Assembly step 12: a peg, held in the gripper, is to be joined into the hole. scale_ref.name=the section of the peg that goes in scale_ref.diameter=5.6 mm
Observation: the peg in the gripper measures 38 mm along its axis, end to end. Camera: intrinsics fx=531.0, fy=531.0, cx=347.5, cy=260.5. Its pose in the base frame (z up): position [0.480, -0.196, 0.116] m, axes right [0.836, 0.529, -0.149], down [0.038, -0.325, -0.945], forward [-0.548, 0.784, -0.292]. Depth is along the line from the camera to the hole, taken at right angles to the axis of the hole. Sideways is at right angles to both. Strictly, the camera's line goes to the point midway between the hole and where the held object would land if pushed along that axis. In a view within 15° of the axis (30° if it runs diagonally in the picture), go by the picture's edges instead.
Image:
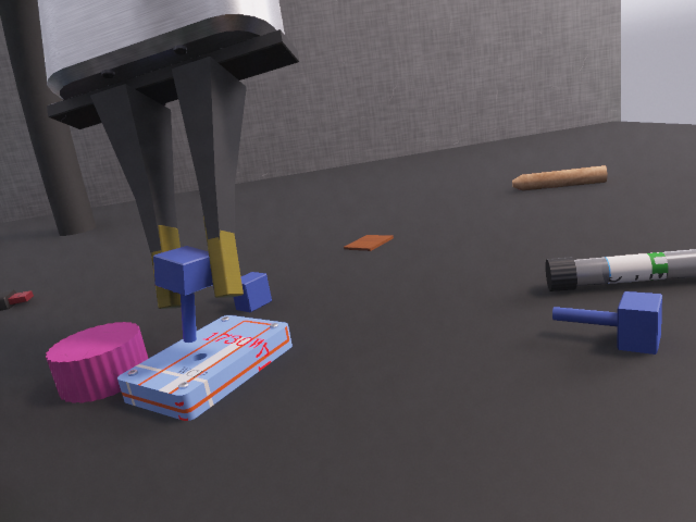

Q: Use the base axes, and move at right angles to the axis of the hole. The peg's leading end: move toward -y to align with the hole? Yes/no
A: no
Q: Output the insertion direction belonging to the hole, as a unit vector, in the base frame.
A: [0.00, 0.00, -1.00]
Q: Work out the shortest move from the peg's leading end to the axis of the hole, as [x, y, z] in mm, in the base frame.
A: [2.1, 0.9, 0.0]
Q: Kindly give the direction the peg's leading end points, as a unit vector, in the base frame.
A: [-0.18, -0.08, -0.98]
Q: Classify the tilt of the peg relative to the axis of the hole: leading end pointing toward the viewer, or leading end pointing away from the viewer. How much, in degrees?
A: 6 degrees away
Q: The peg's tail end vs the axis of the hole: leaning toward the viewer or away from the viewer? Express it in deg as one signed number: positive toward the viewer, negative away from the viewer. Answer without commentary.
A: 6
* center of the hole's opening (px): [199, 356]
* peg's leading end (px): [189, 339]
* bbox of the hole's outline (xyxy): [191, 353, 207, 360]
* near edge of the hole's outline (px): [200, 360]
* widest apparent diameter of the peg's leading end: 14 px
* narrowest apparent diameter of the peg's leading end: 6 px
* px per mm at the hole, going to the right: 2.4
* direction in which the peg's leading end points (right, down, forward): [-0.05, 0.95, 0.32]
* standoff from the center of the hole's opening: 8.3 mm
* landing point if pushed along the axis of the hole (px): [194, 357]
